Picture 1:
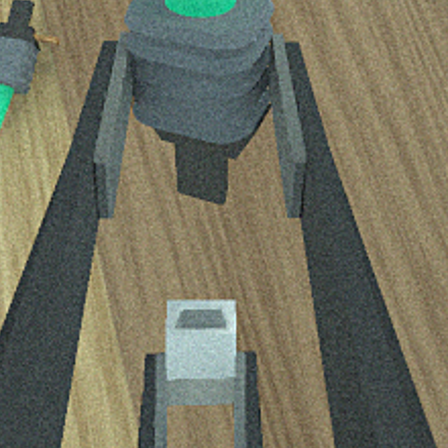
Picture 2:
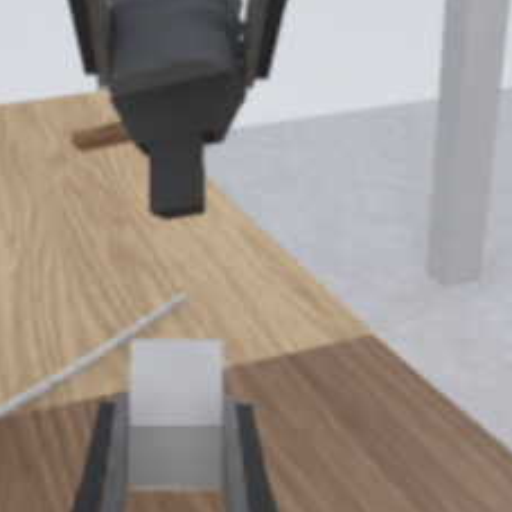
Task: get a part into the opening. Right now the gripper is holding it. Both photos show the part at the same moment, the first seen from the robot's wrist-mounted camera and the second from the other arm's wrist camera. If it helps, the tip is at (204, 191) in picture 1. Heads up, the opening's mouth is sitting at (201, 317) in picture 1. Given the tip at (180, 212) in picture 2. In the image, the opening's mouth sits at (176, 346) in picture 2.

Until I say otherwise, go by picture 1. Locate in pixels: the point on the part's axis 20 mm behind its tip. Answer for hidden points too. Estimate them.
(202, 114)

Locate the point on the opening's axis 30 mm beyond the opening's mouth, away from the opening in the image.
(202, 211)

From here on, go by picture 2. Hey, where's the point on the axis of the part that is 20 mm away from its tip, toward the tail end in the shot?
(178, 110)

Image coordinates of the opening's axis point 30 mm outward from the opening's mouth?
(177, 180)

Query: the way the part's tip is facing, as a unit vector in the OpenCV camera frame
[0.02, 0.99, -0.11]

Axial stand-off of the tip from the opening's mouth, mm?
27.8 mm

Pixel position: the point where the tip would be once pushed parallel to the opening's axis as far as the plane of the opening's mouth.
(178, 358)

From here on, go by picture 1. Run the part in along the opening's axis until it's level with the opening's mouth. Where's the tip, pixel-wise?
(203, 286)

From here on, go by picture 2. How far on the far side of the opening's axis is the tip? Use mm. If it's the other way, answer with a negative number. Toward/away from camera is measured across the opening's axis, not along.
+8.4

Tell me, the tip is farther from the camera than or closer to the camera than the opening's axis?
farther

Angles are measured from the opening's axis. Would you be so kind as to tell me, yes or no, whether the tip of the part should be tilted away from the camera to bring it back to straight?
No

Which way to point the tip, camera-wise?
Toward the camera.

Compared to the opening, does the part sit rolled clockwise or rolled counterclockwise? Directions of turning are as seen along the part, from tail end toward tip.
clockwise

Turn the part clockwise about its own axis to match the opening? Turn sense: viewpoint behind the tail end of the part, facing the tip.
no

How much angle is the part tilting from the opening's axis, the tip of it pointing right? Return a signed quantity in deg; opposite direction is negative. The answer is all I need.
+1

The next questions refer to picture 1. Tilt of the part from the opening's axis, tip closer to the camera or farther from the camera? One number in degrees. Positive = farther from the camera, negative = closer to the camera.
+3
